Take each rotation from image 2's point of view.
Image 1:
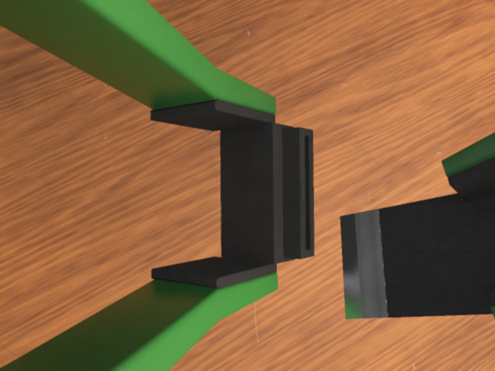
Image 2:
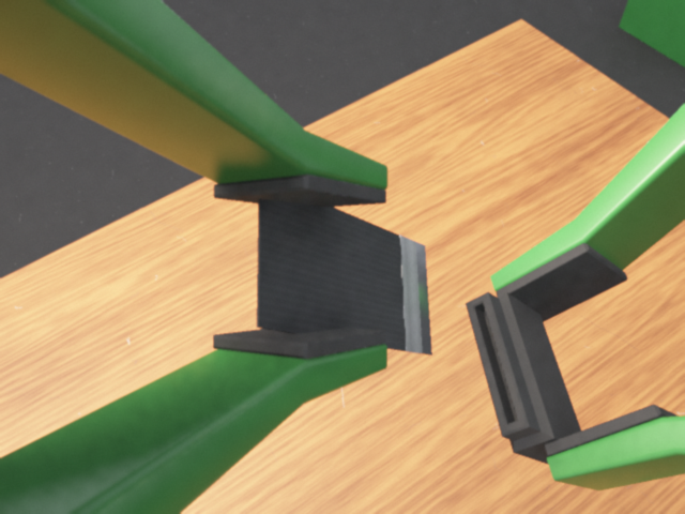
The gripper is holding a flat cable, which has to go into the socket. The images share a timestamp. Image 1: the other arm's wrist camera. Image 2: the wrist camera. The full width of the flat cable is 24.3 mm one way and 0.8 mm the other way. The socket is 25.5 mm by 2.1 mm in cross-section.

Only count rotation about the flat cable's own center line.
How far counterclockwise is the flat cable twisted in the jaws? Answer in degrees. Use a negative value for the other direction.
11
